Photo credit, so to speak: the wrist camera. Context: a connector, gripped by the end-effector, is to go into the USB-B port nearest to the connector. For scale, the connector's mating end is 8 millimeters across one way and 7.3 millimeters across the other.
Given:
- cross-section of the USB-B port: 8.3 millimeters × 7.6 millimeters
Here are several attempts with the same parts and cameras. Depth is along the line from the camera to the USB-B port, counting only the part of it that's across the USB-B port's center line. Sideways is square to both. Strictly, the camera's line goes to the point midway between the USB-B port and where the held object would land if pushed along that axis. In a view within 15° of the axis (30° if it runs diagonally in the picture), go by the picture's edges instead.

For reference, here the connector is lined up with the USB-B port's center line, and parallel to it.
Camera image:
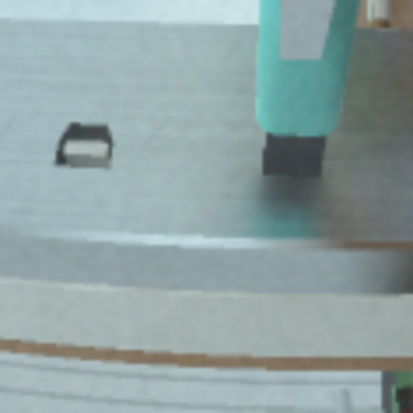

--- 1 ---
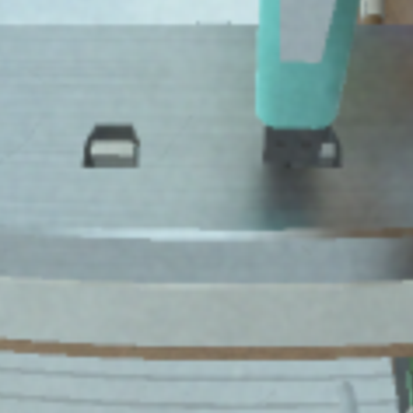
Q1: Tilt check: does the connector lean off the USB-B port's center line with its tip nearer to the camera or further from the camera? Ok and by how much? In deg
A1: 3 deg further
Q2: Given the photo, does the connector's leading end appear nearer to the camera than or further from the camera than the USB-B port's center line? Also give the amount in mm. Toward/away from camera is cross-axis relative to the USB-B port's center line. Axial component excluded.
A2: 1.6 mm nearer
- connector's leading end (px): x=290, y=141
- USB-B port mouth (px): x=313, y=146
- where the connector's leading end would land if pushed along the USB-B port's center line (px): x=289, y=152
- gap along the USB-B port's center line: 3.1 mm

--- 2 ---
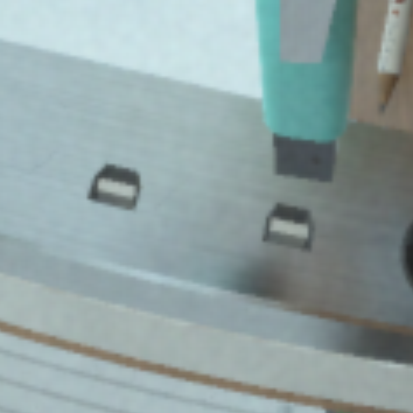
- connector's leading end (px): x=308, y=158
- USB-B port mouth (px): x=290, y=226
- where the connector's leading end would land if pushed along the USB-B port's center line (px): x=282, y=224
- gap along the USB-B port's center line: 23.1 mm

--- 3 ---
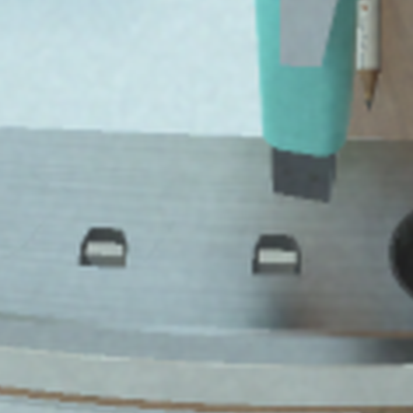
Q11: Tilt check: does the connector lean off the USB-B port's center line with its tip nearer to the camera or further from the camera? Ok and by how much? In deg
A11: 6 deg nearer
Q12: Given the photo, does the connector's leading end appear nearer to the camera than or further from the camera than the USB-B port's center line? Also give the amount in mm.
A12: 0.3 mm nearer
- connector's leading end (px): x=306, y=178
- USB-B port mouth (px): x=277, y=254
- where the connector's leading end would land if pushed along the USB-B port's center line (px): x=293, y=258
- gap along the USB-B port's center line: 28.7 mm

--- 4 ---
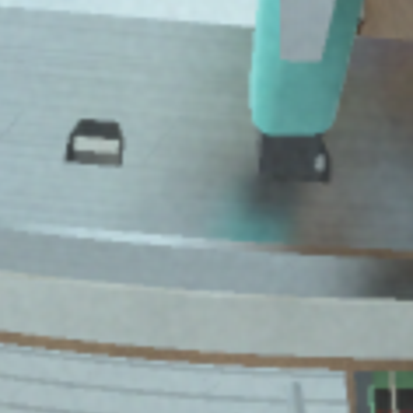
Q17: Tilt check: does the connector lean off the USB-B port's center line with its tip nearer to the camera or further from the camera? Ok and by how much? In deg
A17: 0 deg
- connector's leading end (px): x=283, y=151
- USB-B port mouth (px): x=302, y=158
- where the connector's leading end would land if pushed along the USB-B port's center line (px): x=282, y=156
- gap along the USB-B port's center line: 1.5 mm
